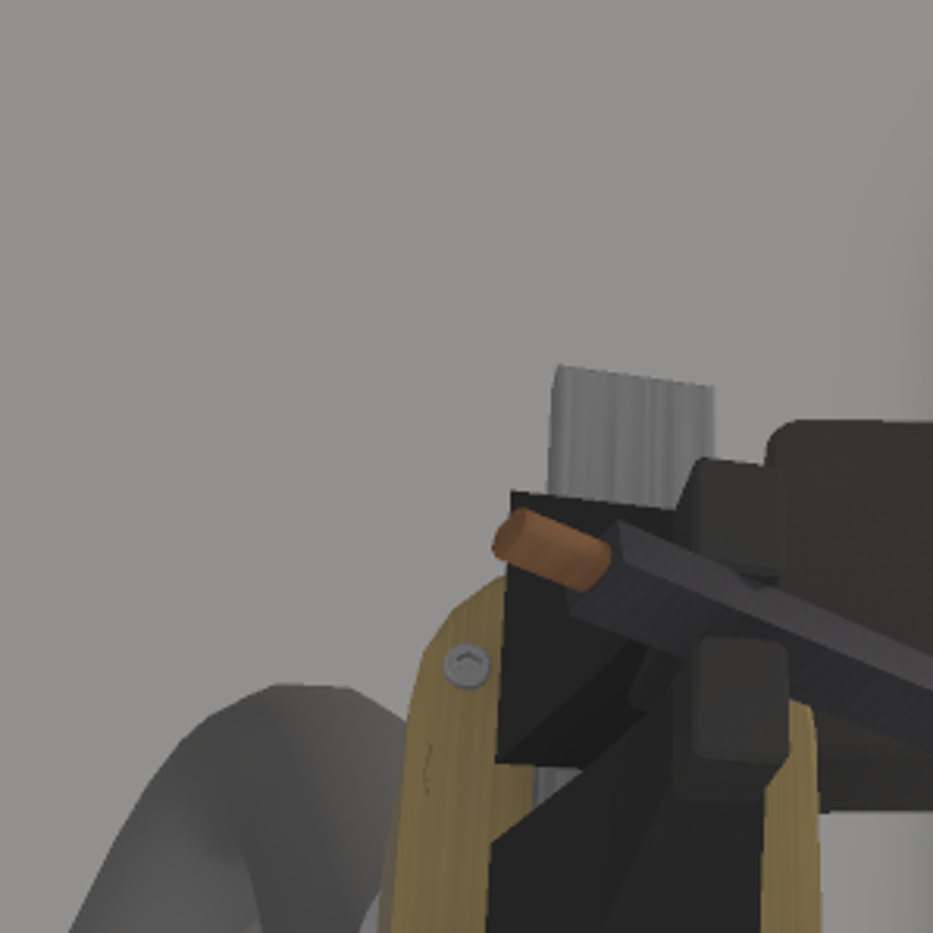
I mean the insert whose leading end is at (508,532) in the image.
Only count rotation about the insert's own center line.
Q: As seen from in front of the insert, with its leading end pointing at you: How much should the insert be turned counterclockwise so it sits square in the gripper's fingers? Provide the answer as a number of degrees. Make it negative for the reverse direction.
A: -15
